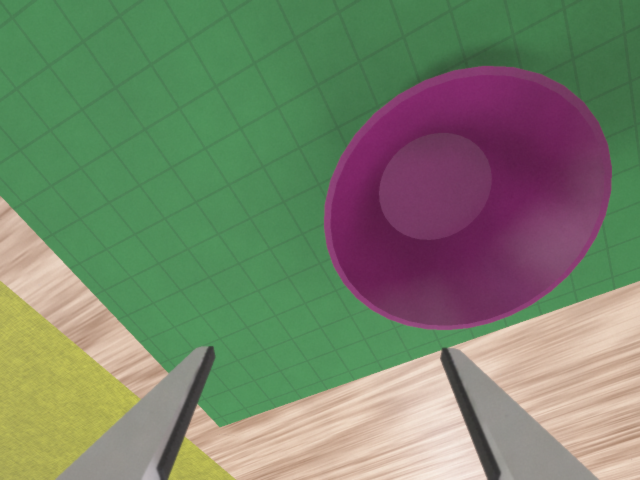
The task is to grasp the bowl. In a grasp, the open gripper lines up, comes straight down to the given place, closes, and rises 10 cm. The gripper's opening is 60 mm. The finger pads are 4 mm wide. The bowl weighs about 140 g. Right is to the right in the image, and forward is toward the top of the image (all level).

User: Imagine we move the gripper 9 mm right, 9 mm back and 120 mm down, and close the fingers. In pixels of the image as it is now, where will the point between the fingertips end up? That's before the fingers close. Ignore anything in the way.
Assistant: (341, 215)

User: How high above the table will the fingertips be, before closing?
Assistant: 36 mm

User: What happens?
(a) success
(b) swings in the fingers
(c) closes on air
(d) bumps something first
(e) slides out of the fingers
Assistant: b
